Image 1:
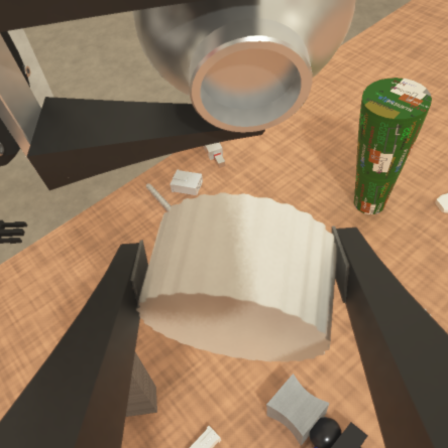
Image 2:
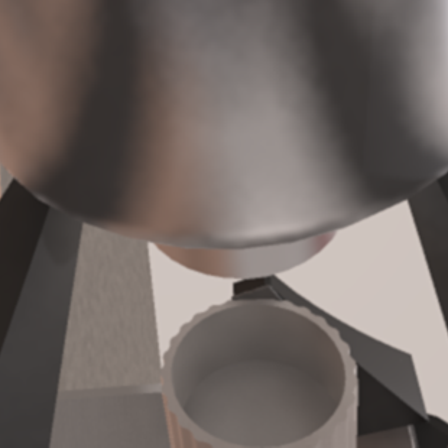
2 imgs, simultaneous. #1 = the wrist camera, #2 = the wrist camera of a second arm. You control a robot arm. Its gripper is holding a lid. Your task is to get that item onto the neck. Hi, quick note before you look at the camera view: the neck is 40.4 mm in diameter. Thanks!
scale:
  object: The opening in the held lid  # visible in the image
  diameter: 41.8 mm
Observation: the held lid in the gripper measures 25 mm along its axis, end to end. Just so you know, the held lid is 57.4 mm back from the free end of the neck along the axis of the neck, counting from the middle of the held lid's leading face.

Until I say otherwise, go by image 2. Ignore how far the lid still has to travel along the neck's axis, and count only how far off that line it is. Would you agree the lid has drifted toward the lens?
Yes

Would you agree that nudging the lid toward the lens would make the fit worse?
Yes

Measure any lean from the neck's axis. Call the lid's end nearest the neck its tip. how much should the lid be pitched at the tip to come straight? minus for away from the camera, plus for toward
+12.6°

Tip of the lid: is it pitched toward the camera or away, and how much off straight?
Away, 12.6°
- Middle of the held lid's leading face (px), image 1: x=245, y=243
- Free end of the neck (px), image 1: x=250, y=91
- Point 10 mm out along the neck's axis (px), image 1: x=252, y=113
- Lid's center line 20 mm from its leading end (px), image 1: x=233, y=313
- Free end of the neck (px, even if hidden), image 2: x=240, y=192
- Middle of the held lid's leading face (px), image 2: x=256, y=367
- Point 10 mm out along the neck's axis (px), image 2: x=243, y=225
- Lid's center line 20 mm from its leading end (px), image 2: x=260, y=422
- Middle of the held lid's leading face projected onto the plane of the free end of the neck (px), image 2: x=241, y=213
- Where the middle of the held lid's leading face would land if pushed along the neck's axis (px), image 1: x=234, y=93

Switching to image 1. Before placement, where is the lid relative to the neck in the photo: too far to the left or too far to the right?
It's too far to the left.

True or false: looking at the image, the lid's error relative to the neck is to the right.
False
